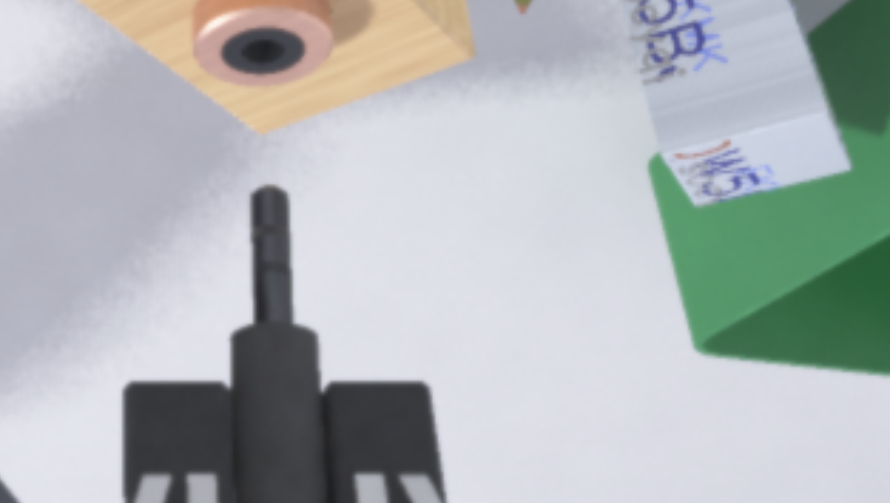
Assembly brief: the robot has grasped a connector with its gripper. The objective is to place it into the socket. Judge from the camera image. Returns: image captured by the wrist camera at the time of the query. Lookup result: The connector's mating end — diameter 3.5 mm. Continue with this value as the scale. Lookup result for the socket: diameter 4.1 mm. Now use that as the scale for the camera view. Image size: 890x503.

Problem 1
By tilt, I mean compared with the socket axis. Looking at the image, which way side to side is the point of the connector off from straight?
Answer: Right
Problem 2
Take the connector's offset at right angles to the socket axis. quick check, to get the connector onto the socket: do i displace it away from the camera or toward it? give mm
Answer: toward the camera, 1.0 mm
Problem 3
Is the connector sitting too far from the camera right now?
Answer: Yes
